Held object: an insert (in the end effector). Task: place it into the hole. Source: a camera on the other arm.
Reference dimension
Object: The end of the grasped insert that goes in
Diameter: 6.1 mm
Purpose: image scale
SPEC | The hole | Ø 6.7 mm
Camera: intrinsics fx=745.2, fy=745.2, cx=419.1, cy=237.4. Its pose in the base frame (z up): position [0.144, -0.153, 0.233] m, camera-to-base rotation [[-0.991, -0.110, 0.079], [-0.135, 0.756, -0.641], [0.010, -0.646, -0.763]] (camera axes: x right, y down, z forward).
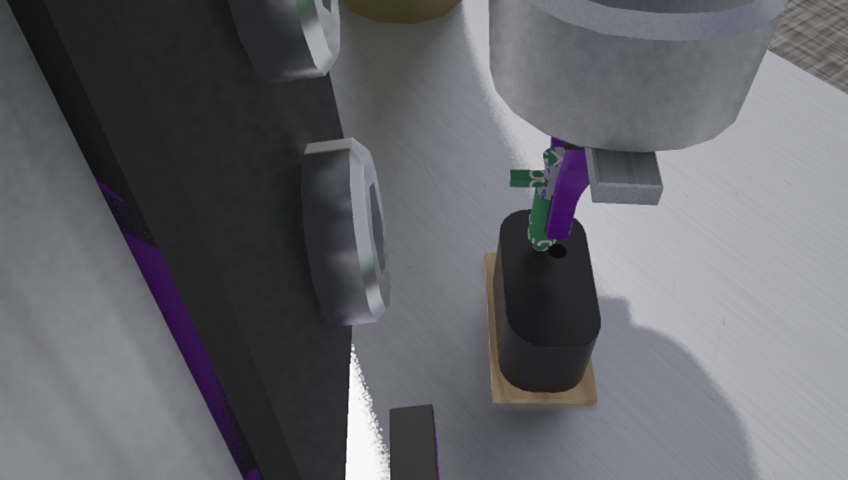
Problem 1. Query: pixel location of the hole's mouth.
(556, 250)
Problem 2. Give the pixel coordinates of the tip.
(540, 244)
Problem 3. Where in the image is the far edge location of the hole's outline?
(558, 243)
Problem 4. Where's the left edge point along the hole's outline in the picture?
(547, 248)
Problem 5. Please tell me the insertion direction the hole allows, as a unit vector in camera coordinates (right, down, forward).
[-0.01, 0.65, 0.76]
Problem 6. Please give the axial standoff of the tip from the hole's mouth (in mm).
3 mm
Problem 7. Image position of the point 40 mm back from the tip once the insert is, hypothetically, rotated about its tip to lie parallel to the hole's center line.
(558, 161)
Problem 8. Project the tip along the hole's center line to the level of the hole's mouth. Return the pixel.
(539, 249)
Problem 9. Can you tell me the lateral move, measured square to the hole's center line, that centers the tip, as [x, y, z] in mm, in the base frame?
[-6.1, -0.3, 0.0]
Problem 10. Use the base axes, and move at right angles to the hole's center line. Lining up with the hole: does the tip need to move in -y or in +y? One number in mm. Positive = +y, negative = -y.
0
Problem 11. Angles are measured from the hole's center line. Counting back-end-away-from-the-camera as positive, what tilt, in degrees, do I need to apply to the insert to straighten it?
-2 degrees
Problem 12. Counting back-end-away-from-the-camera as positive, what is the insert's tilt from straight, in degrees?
2 degrees
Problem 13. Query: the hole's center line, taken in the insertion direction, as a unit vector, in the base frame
[0.00, 0.00, -1.00]
